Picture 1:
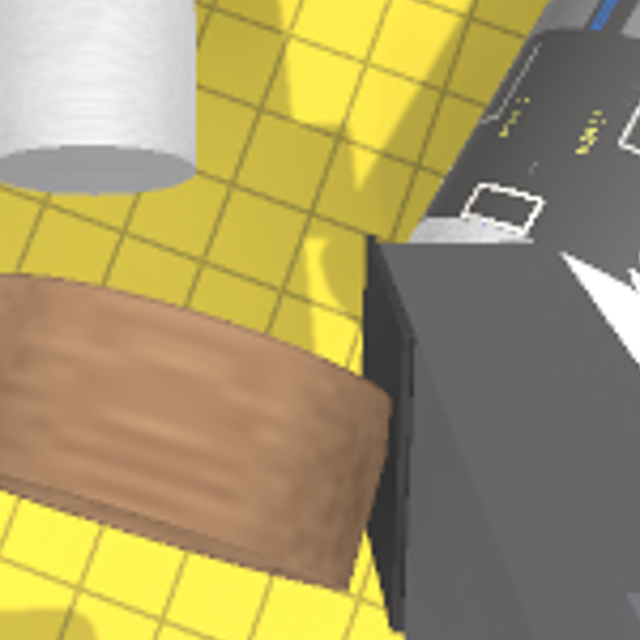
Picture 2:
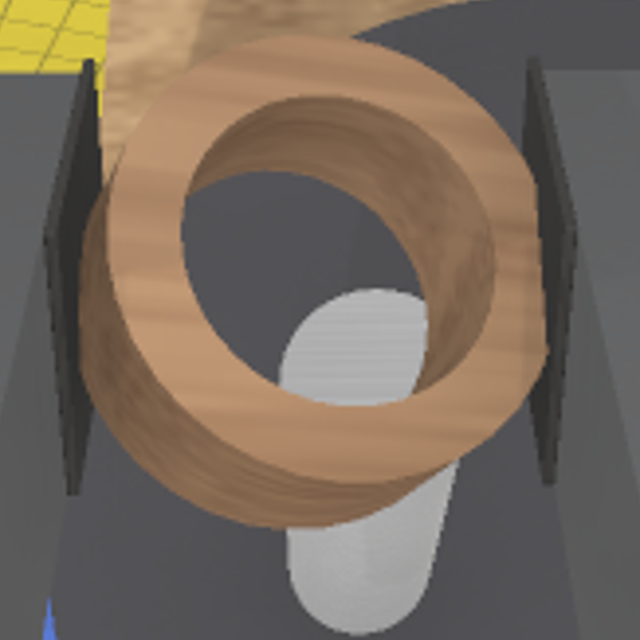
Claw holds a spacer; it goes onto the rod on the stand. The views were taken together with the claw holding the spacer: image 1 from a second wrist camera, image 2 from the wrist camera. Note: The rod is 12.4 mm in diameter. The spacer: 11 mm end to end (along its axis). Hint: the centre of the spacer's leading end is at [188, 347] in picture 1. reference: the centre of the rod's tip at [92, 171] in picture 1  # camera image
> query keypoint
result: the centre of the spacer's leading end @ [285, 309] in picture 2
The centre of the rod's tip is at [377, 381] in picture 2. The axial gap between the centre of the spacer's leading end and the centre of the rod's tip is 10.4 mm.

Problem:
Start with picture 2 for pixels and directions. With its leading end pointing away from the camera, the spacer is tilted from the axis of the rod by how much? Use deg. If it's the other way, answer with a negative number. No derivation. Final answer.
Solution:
+1
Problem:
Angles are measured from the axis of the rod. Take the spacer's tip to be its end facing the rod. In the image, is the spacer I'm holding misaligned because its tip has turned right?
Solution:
No
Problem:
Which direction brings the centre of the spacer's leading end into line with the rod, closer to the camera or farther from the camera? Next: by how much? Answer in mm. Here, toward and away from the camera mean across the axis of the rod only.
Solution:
0.7 mm closer
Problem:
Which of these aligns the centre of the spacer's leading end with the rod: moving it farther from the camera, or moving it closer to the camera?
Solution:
closer
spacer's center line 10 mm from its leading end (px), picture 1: [137, 513]
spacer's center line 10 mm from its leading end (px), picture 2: [339, 248]
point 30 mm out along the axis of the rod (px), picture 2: [397, 180]
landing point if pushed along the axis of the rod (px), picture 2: [288, 368]
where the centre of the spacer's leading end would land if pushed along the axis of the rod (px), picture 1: [187, 175]
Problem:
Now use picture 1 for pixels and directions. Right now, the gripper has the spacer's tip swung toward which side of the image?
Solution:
Right
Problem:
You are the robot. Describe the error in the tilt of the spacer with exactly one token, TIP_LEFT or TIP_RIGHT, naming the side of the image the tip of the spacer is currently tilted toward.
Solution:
TIP_RIGHT
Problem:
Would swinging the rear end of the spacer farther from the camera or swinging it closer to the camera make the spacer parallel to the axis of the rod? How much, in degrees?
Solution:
1 degree farther
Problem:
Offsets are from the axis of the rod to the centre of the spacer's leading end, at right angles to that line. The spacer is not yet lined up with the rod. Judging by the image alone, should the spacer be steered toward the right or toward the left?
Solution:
Toward the left
